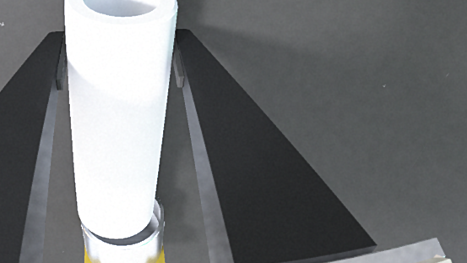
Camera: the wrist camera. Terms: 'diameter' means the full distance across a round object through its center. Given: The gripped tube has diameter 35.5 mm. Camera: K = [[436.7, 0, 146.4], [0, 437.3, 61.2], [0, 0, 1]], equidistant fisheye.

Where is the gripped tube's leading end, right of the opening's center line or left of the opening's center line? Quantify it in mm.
left, 3.0 mm
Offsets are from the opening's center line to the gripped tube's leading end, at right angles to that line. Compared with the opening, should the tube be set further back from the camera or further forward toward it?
Further forward
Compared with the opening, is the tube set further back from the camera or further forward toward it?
Further back
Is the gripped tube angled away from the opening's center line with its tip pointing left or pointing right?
left
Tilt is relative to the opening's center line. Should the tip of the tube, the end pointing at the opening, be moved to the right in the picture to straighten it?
Yes
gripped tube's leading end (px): (115, 206)
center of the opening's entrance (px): (122, 213)
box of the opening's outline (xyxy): [84, 184, 160, 246]
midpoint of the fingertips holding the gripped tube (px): (119, 34)
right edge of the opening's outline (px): (160, 211)
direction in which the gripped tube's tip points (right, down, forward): [-0.06, 0.81, 0.58]
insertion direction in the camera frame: [-0.02, 0.81, 0.58]
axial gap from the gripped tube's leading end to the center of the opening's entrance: 2.5 mm
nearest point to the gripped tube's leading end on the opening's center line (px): (122, 210)
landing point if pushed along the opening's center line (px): (115, 209)
